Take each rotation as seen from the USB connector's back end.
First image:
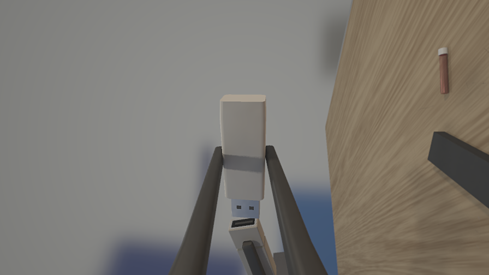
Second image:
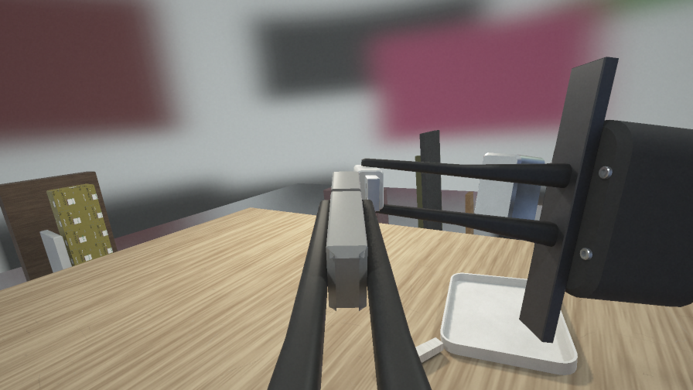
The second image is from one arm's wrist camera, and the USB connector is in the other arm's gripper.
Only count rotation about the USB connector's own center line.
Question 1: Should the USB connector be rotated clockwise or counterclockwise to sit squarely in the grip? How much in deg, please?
counterclockwise, 8°
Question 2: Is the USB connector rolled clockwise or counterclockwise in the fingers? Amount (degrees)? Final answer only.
clockwise, 8°
